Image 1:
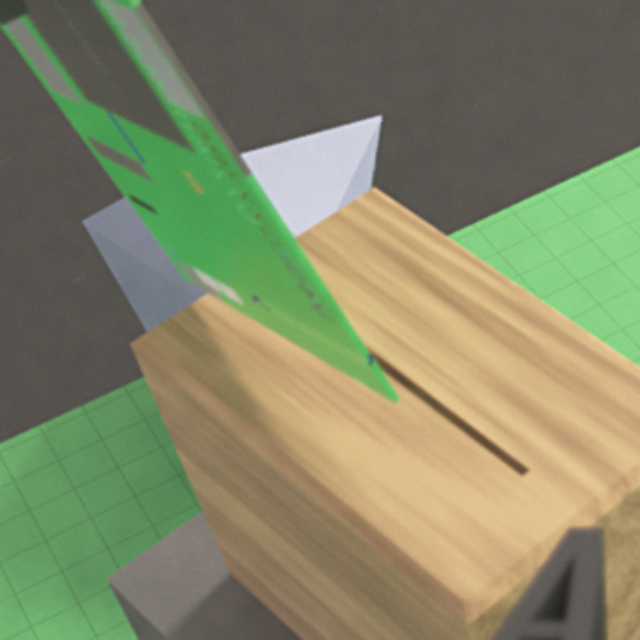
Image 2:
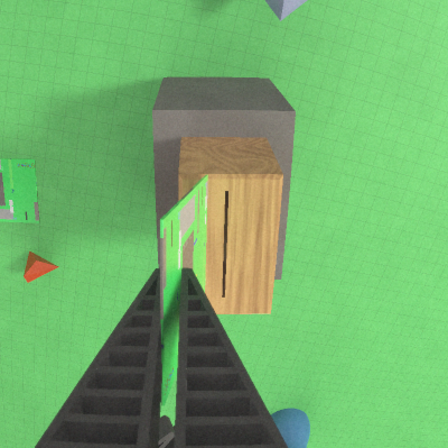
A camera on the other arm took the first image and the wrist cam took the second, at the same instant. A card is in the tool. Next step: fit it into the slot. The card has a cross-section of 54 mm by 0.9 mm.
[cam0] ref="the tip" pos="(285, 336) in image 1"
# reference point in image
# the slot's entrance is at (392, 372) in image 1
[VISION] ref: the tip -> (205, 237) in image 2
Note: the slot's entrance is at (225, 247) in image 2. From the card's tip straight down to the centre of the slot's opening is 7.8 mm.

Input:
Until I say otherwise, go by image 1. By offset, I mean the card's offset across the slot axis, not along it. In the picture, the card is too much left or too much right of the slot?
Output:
Too much left

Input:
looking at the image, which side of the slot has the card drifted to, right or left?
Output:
left

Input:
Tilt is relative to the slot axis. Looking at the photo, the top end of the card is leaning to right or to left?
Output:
left

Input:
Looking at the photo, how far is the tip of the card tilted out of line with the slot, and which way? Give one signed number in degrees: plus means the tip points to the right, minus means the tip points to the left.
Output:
14°

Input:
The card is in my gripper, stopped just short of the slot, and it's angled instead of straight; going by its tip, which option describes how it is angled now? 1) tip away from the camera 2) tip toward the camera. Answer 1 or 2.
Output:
2

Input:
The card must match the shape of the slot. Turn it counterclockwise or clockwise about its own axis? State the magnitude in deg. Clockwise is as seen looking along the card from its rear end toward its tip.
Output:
0°

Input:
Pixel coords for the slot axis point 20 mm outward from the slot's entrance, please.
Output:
(362, 263)

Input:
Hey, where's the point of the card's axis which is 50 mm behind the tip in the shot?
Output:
(68, 23)

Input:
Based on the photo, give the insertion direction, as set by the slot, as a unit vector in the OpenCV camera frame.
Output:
[0.05, 0.65, 0.75]

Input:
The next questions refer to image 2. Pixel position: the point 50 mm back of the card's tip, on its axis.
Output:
(185, 276)

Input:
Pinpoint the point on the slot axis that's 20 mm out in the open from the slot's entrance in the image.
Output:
(227, 271)

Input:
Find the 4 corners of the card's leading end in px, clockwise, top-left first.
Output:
(205, 177), (208, 177), (205, 294), (203, 294)

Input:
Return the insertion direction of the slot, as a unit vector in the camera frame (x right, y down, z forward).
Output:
[0.00, -0.49, 0.87]

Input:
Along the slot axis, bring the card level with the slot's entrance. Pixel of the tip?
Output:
(205, 229)

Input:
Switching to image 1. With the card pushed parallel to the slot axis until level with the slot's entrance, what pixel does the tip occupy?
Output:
(299, 377)
